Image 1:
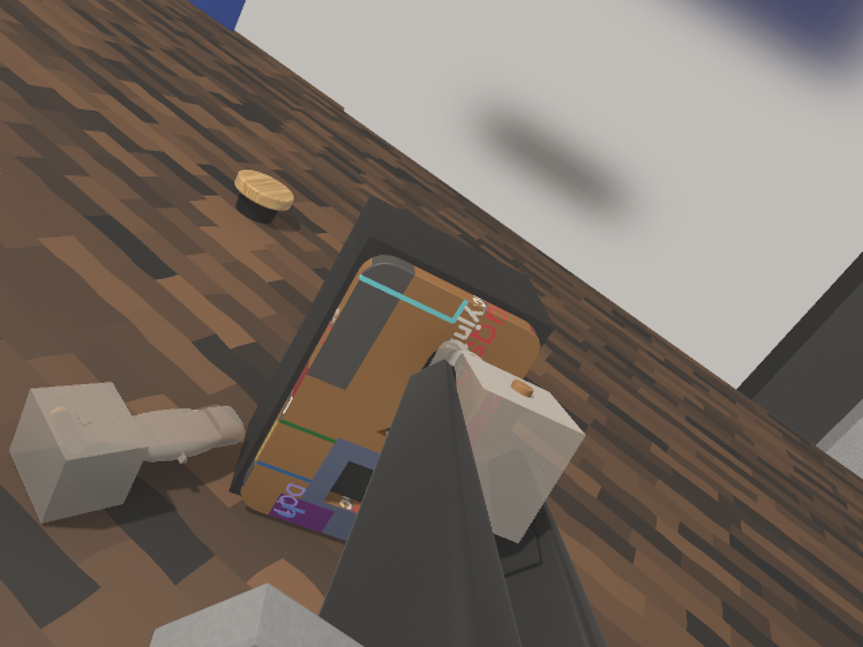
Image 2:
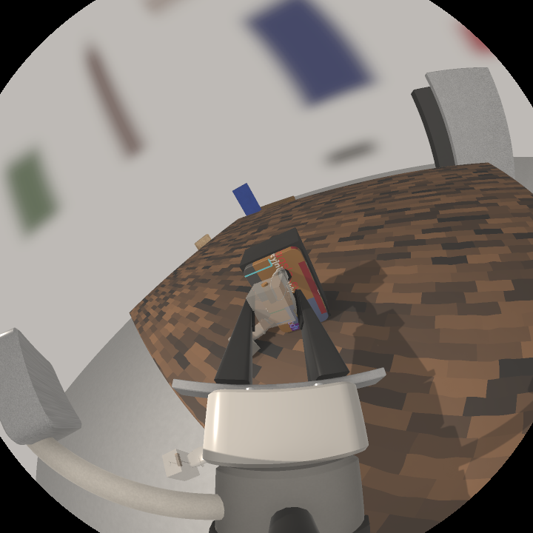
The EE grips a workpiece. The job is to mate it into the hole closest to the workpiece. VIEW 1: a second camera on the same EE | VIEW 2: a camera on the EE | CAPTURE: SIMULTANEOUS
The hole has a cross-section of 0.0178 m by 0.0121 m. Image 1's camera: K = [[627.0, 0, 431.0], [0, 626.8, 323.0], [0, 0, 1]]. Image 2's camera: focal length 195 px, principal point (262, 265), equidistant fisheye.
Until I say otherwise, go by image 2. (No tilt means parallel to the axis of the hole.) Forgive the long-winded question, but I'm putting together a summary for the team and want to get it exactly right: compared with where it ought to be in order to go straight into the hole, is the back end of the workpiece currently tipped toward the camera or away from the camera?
Toward
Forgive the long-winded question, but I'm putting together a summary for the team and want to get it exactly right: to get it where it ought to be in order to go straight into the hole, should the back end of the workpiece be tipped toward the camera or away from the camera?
Away
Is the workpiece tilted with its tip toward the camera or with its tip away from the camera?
It's tilted 10.3° with its tip away from the camera.
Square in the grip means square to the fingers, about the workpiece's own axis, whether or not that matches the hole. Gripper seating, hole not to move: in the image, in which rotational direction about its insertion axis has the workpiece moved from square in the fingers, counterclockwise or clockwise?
Counterclockwise
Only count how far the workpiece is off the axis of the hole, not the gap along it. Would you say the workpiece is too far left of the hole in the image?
Yes
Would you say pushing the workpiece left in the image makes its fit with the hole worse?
Yes
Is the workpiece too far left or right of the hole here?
left
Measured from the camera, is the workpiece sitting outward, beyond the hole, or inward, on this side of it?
Inward
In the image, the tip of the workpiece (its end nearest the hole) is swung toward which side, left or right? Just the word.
right
